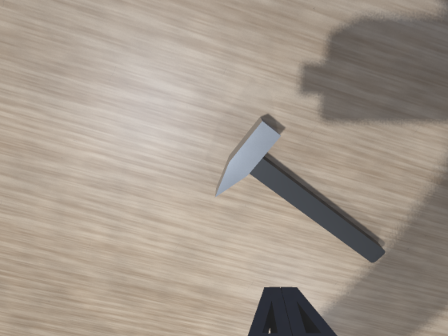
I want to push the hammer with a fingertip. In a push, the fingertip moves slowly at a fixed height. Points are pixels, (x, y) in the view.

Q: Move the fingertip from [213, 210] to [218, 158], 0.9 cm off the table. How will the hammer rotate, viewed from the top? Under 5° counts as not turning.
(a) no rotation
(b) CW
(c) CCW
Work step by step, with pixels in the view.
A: In the view, it goes mostly up.
The center of mass is at [256, 161].
The push's line passes left of the center of mass.
Pushing up, left of the center of mass, turns it clockwise.
Answer: b
